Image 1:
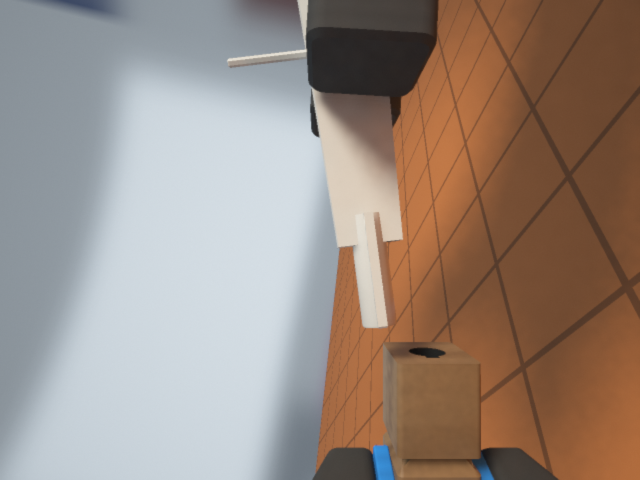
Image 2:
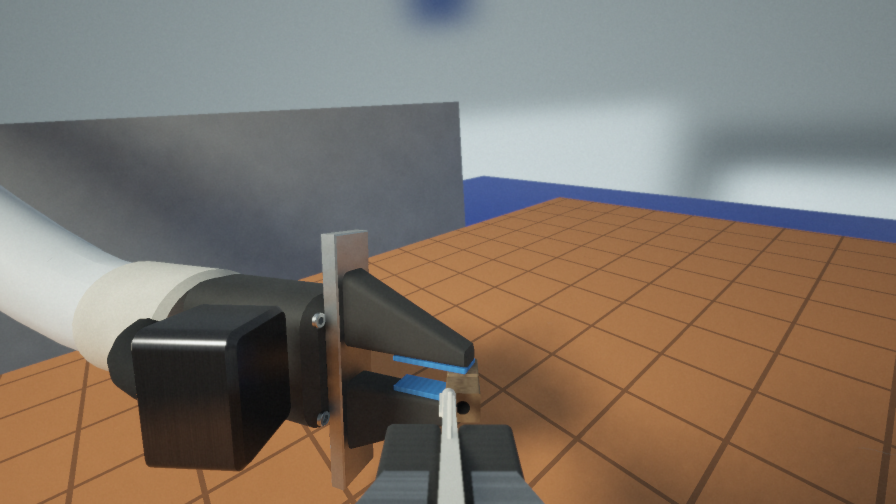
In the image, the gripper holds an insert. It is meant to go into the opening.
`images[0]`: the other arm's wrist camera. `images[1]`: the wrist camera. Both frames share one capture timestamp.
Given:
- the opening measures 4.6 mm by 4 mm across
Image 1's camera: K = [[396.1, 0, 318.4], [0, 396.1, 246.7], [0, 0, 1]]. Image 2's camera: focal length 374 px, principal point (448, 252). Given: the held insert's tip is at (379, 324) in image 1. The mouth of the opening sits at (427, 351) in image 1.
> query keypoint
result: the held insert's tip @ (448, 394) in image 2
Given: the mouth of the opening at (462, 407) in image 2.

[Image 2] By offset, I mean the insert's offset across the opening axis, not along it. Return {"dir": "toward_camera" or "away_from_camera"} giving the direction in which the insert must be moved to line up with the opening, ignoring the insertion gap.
{"dir": "away_from_camera"}
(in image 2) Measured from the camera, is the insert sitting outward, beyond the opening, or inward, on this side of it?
Inward
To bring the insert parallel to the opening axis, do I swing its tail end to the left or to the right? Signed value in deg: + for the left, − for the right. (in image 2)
2
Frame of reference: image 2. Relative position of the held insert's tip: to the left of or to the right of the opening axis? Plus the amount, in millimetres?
Left, 3.8 mm
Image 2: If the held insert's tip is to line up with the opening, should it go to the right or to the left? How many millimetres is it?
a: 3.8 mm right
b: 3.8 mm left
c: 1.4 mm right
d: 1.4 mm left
a
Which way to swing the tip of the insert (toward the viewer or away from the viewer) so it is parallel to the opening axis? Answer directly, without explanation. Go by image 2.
Toward
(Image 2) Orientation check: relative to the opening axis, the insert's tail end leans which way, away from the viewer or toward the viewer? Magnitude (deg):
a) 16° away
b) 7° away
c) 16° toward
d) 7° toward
d
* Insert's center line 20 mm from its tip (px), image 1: (355, 134)
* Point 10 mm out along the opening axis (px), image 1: (426, 262)
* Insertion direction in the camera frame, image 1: [0.00, 1.00, -0.01]
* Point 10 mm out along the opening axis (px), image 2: (462, 430)
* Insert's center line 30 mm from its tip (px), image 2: (449, 462)
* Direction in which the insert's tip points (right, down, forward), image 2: [0.00, -0.03, 1.00]
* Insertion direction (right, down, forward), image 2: [0.04, -0.14, 0.99]
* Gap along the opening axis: 3.7 mm
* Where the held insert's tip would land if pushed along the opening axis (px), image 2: (449, 387)
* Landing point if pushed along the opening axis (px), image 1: (379, 360)
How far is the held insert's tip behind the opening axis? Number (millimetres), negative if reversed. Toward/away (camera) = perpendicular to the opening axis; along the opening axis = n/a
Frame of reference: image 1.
-4.8
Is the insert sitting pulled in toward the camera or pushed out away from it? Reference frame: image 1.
Pulled in toward the camera, 4.8 mm.
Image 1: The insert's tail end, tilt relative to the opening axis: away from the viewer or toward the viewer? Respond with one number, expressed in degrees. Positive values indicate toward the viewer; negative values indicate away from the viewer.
-1
